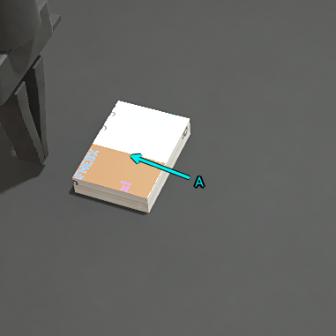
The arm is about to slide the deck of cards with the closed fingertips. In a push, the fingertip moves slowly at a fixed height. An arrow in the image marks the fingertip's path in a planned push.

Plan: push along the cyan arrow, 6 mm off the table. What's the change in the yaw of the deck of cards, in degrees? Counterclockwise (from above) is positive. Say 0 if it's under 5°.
0
